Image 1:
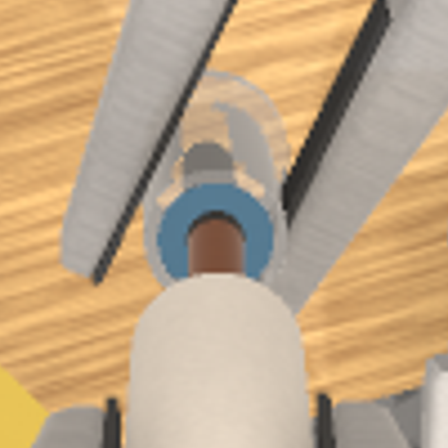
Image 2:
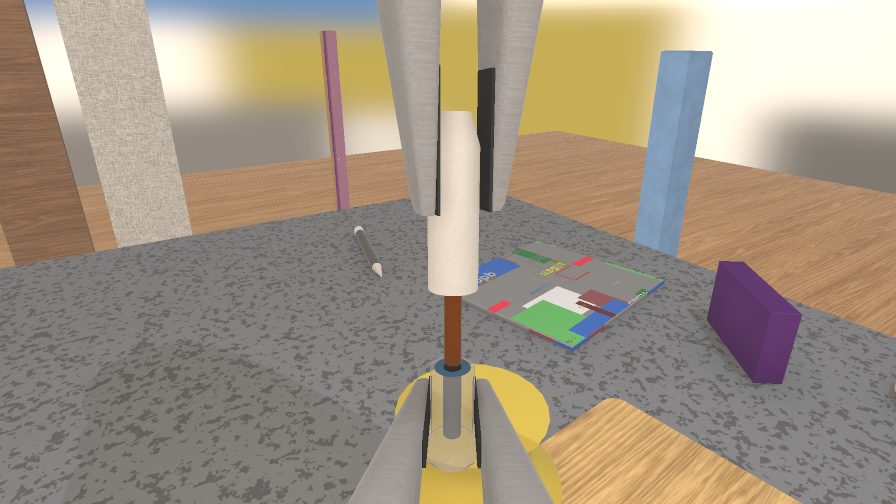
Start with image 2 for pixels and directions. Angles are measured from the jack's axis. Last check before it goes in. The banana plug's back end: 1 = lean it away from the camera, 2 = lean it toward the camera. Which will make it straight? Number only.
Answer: 2
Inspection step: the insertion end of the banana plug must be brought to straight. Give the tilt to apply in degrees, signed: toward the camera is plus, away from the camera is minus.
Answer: -4°
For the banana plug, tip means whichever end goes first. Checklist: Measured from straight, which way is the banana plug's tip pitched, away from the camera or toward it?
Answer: The tip is pitched 4° toward the camera.
